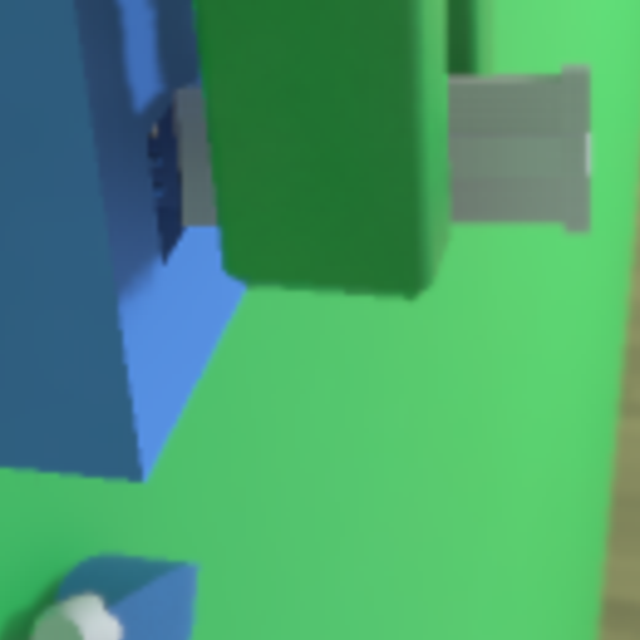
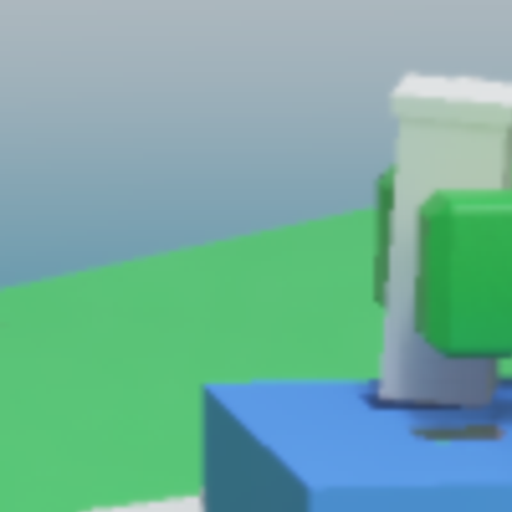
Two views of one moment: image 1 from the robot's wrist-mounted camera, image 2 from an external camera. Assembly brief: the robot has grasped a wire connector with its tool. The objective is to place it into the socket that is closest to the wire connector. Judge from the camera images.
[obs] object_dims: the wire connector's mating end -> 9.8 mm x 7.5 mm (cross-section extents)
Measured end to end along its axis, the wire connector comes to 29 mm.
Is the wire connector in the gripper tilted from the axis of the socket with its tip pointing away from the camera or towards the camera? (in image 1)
towards
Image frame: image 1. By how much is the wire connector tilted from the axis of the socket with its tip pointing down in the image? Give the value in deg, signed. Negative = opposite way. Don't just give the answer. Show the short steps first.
Tip at (188, 151)
20 mm back along its center line: (462, 148)
If it were straight, that would be at (459, 171)
The difference has a component of 23.7 px up in the image
At about 14.07 px/mm, that's 23.7 / 14.07 = 1.7 mm
Its tail end leans asin(1.7 / 20) = 5° that way, so its tip points down in the image
So: +5
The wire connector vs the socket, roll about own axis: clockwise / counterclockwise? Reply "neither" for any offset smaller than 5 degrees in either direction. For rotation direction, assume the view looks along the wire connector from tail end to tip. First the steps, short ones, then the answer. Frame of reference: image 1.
Across its tip, its midline runs from (184, 84) to (191, 217)
Matched to the socket, that would run from (179, 91) to (196, 209)
So it's rolled about 21° clockwise
So: clockwise
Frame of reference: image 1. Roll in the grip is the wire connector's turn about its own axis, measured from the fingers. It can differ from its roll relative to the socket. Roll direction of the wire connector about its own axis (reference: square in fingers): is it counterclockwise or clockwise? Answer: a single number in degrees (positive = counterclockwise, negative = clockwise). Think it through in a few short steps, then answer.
Across its tip, its midline runs from (184, 84) to (191, 217)
Square in the fingers, that would run from (179, 91) to (196, 209)
So it's rolled about 21° clockwise
So: -21
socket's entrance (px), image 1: (173, 176)
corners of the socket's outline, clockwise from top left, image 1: (184, 86), (198, 210), (163, 267), (146, 138)
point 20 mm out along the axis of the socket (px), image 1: (444, 196)
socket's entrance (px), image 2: (420, 401)
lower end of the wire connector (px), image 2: (438, 394)
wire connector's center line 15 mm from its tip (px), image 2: (450, 239)
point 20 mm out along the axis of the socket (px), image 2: (424, 188)
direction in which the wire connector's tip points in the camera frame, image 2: [-0.01, 0.95, 0.32]
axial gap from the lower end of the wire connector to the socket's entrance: 0.8 mm
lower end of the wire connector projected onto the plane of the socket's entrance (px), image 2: (438, 403)
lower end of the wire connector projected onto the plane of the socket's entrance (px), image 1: (177, 150)
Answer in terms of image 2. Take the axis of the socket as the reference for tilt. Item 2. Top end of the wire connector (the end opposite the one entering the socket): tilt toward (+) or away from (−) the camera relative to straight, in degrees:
6°
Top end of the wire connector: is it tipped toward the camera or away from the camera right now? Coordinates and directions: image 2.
toward
